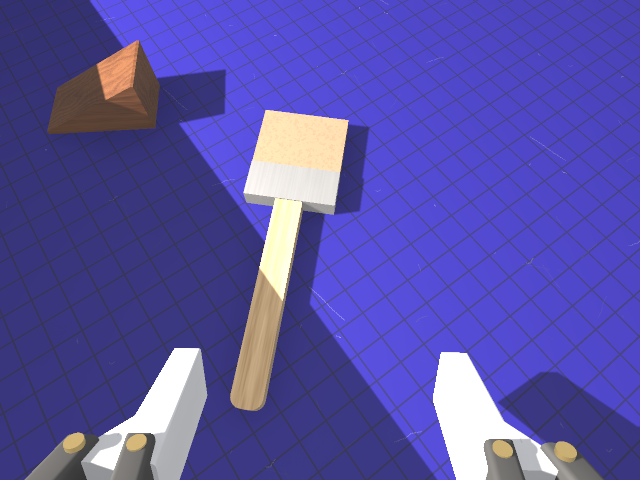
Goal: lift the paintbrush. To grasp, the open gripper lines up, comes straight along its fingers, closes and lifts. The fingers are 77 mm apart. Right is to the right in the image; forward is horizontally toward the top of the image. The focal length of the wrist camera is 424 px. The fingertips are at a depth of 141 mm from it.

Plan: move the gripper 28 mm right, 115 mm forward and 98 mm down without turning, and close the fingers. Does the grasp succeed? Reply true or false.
false
